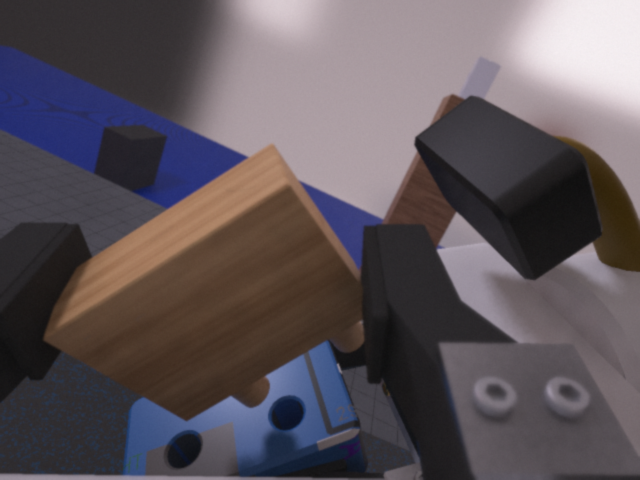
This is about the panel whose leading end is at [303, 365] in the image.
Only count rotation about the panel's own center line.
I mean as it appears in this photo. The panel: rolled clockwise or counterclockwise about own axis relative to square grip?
Counterclockwise

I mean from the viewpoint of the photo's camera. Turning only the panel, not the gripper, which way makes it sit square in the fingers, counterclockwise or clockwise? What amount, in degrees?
Clockwise, 17.7°

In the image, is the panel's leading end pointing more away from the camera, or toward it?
Away

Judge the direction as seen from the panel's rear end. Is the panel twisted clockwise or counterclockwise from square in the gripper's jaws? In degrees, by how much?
Counterclockwise, 17.7°

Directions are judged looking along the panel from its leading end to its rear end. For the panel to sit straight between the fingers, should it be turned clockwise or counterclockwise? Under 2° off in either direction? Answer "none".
Counterclockwise
